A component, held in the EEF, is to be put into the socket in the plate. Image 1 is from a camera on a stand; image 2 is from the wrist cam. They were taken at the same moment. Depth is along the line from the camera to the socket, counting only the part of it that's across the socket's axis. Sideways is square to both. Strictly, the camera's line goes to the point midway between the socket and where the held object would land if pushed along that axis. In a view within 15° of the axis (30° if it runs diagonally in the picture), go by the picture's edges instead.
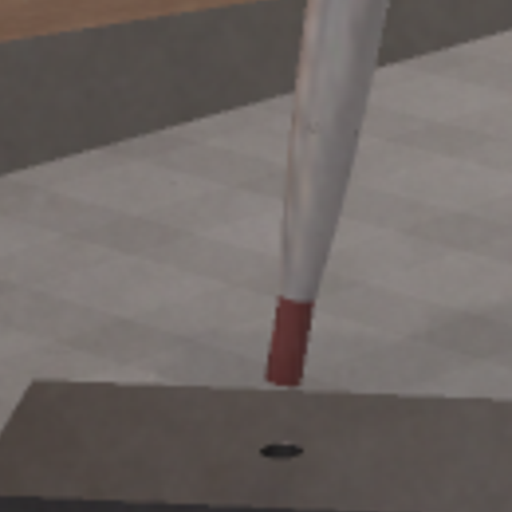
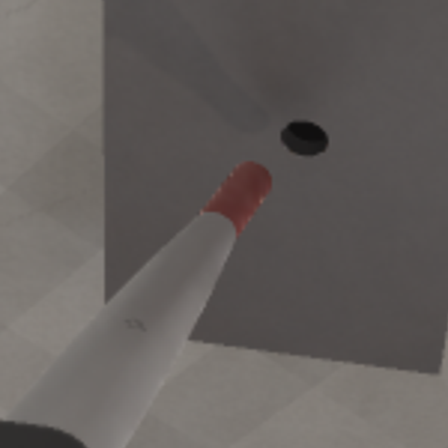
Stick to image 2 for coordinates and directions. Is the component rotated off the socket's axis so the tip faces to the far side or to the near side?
Far side
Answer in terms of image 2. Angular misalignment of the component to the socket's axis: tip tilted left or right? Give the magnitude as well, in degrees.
Right, 10°
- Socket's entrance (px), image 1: (281, 451)
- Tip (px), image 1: (282, 382)
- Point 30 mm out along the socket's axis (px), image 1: (277, 143)
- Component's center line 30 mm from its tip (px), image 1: (335, 72)
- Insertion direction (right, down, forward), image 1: [0.02, 0.98, 0.22]
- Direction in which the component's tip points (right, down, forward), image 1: [-0.16, 0.98, 0.11]
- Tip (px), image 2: (252, 178)
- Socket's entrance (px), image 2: (304, 139)
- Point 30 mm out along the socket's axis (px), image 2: (215, 405)
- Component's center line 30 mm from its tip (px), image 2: (87, 404)
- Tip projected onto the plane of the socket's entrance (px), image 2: (268, 135)
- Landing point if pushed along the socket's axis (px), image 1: (283, 439)
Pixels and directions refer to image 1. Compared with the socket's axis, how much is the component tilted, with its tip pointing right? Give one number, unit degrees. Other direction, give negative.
-10
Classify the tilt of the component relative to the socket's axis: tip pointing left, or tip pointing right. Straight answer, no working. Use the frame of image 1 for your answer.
Left
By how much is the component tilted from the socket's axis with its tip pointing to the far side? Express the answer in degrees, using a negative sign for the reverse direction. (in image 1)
-7
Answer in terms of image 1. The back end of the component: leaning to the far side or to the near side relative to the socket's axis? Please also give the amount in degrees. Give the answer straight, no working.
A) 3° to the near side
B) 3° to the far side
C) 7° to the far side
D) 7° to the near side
C
